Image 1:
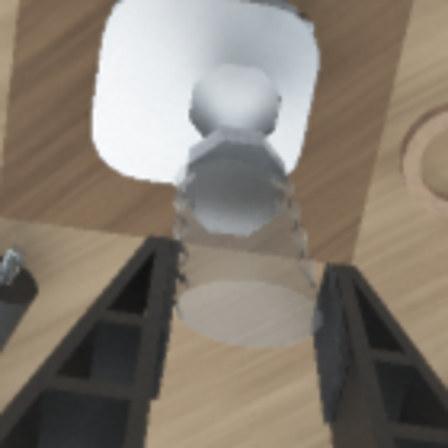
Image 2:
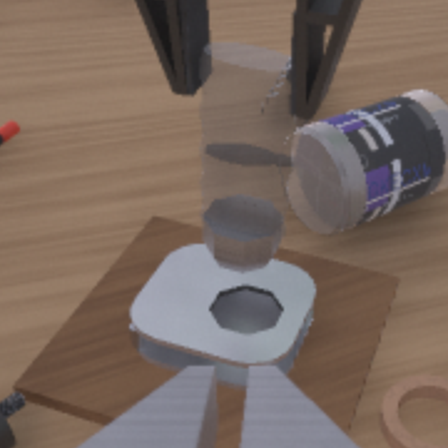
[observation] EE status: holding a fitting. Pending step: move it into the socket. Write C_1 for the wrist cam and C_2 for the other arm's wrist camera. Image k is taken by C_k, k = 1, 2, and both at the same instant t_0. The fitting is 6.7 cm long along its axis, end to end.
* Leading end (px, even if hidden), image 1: (232, 164)
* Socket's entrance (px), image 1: (234, 107)
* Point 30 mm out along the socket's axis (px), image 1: (238, 148)
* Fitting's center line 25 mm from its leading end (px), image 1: (237, 209)
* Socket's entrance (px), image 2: (246, 308)
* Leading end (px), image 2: (241, 253)
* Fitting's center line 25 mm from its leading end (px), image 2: (244, 189)
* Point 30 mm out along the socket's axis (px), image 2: (248, 242)
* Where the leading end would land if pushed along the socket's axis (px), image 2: (240, 317)
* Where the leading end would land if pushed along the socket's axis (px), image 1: (229, 123)
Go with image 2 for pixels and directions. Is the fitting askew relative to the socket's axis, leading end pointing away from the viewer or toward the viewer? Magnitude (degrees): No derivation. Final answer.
Away, 1 degree
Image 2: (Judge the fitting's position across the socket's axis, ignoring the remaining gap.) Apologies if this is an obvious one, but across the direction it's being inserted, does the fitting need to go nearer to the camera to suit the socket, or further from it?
further
